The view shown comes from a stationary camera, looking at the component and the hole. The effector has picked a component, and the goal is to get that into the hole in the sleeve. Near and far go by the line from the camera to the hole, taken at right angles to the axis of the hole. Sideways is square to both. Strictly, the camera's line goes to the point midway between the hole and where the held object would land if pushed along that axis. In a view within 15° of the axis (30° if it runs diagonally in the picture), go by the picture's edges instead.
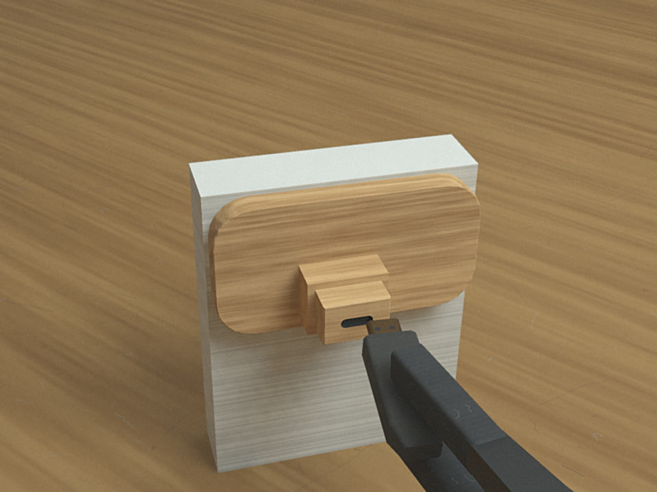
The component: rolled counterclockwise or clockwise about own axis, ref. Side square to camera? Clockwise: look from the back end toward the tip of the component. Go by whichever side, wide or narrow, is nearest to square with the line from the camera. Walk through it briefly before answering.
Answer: Across its tip, its midline runs from (365, 323) to (398, 320)
Square to the camera, that would run from (366, 327) to (397, 317)
So it's rolled about 17° clockwise
So: Clockwise

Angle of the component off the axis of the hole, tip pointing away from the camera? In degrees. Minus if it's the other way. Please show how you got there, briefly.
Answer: Tip at (382, 322)
30 mm back along its center line: (411, 416)
If it were straight, that would be at (424, 399)
The difference has a component of 10.5 px away from the camera
At about 3.18 px/mm, that's 10.5 / 3.18 = 3.3 mm
Its back end leans asin(3.3 / 30) = 6° that way, so its tip points towards the camera
So: -6

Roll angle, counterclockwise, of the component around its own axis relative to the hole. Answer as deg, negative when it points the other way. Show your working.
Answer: Across its tip, its midline runs from (365, 323) to (398, 320)
Matched to the hole, that would run from (365, 323) to (398, 320)
So it's rolled about 0°
So: 0

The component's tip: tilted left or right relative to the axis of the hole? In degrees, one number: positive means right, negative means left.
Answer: 9

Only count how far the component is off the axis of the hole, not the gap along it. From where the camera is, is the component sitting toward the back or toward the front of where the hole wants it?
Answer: front

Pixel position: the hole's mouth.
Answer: (357, 321)

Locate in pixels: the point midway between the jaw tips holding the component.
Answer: (404, 394)

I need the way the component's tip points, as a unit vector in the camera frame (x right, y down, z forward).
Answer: [-0.18, -0.65, 0.74]

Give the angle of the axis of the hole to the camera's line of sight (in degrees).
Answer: 40°

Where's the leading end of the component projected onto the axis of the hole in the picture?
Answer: (366, 340)

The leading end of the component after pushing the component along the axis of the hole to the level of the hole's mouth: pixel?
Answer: (371, 304)
